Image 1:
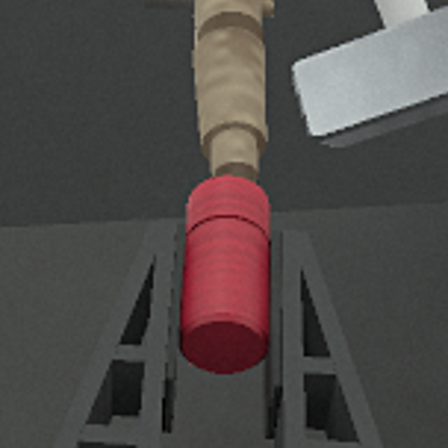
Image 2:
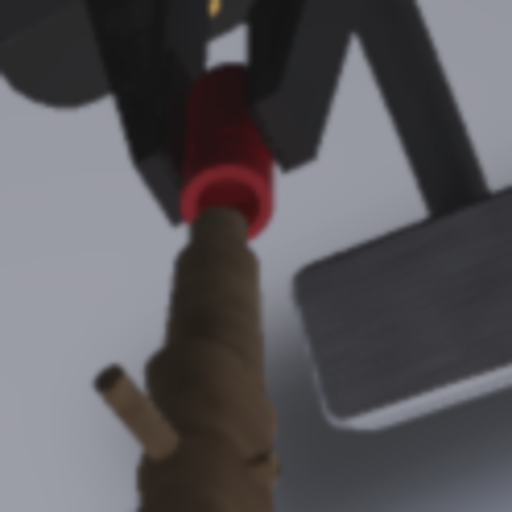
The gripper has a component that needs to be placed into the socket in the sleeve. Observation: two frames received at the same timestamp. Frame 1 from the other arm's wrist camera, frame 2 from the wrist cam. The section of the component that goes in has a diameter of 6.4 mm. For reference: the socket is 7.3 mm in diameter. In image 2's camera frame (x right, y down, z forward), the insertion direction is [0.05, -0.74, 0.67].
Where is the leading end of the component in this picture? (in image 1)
[235, 177]
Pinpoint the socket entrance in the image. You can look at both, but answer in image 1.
[228, 206]
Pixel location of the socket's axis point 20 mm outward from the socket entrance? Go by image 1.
[231, 111]
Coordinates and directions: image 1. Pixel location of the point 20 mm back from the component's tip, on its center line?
[230, 78]
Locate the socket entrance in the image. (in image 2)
[227, 206]
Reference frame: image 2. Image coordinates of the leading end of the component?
[218, 229]
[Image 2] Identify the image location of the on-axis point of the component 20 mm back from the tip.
[212, 361]
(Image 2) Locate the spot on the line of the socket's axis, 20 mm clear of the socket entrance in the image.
[224, 312]
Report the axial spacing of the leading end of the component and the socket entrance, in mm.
10.1
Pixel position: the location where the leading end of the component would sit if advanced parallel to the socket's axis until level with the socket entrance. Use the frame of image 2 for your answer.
[220, 178]
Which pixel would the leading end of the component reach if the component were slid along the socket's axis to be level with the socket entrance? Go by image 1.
[233, 227]
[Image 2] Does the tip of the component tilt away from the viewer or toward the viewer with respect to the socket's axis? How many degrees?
7 degrees toward
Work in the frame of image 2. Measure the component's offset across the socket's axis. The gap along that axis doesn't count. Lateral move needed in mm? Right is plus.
0.9 mm
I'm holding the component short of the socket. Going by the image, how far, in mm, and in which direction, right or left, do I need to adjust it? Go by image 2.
0.9 mm, right
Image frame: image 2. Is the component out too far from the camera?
No
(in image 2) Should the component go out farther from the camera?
Yes
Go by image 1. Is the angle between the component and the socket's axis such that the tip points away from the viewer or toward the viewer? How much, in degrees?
6 degrees away
